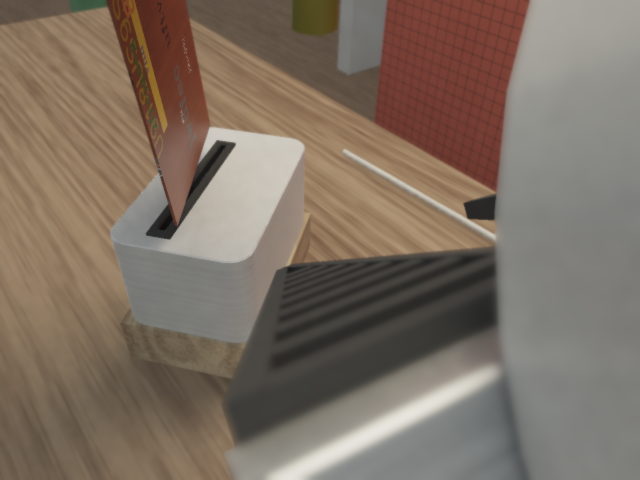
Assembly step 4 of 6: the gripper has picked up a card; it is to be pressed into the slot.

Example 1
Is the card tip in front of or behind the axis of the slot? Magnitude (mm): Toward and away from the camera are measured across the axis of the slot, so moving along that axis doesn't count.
0 mm

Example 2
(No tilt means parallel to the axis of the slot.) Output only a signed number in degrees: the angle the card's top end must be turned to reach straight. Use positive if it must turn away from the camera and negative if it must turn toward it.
7

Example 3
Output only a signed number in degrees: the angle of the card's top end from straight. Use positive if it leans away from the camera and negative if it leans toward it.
-7

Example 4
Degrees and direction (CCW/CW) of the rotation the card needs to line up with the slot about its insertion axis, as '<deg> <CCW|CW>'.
10 CW
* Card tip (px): (194, 171)
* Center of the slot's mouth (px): (195, 181)
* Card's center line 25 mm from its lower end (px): (179, 110)
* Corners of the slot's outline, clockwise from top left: (220, 144), (226, 144), (165, 229), (158, 227)
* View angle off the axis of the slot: 57°
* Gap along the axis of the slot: 5 mm
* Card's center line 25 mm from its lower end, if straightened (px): (185, 105)
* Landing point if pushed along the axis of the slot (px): (196, 182)
